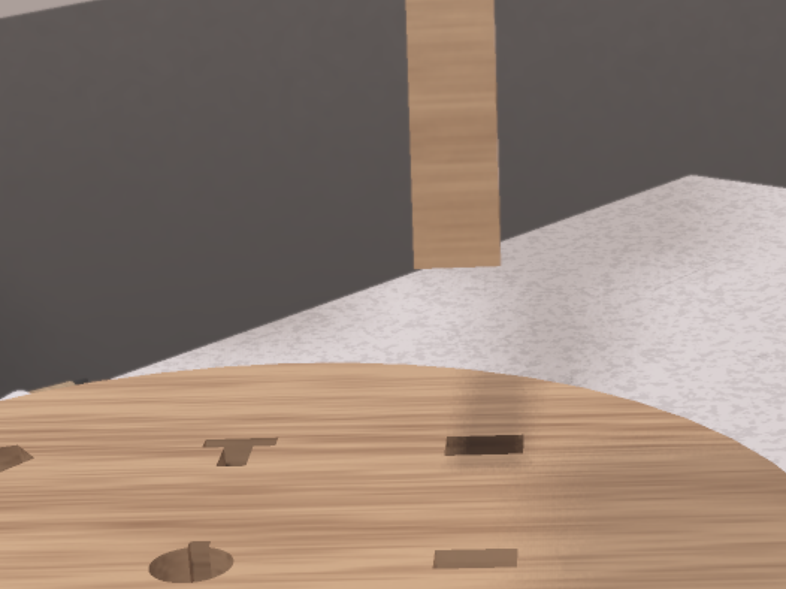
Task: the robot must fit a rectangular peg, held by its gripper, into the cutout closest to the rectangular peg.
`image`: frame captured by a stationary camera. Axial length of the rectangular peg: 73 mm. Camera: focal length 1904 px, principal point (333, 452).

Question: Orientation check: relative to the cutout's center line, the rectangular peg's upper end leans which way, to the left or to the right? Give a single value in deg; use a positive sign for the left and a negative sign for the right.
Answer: -1.1
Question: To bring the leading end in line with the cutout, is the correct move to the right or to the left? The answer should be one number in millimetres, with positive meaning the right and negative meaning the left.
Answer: 0
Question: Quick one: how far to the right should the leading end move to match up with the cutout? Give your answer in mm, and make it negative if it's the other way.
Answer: 0
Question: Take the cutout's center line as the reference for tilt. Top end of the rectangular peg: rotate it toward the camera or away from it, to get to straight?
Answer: Toward
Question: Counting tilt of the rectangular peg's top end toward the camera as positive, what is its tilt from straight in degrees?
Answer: -15.2°
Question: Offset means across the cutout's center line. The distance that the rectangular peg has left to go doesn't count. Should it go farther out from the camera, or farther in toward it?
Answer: Farther in toward the camera, 1 mm.
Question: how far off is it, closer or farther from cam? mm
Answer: farther, 1 mm
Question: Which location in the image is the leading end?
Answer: (458, 267)
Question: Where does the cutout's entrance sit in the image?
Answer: (475, 558)
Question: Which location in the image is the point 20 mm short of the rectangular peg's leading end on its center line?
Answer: (452, 65)
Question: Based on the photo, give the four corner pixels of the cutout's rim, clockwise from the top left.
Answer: (434, 550), (517, 548), (517, 567), (432, 568)
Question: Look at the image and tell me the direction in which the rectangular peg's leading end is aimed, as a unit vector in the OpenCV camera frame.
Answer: [0.04, 0.99, 0.11]
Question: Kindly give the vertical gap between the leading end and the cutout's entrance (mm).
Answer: 32 mm
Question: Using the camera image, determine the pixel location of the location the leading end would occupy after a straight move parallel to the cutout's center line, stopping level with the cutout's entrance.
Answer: (472, 555)
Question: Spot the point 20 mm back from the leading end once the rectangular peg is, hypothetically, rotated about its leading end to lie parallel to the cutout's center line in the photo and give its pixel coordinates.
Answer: (448, 67)
